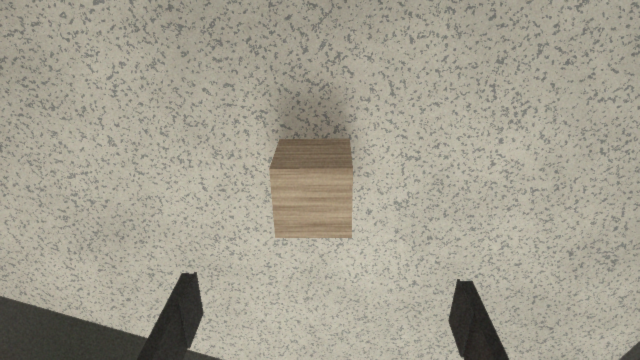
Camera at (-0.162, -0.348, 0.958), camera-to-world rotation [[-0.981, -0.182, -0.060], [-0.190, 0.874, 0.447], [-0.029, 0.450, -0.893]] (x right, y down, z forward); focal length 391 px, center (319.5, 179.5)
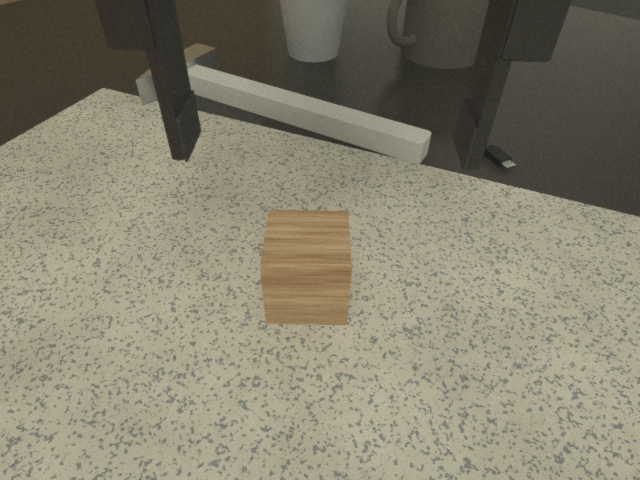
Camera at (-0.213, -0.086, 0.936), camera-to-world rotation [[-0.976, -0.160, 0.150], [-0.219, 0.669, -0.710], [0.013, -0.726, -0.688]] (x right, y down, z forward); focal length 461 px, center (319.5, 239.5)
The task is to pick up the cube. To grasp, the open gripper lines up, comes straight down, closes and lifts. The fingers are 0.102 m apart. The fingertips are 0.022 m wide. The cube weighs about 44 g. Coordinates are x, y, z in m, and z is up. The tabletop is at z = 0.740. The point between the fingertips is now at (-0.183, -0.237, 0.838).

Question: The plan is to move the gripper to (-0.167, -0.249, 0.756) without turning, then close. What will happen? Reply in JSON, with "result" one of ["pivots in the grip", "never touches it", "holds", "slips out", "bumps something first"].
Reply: {"result": "holds"}

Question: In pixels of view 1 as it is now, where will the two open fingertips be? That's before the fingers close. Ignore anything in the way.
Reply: (217, 172) and (394, 176)

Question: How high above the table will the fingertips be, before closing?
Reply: 0.016 m

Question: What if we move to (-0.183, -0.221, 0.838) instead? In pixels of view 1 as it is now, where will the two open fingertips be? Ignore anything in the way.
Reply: (198, 321) and (439, 328)

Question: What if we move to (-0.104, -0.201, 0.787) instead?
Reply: (82, 252) and (266, 257)
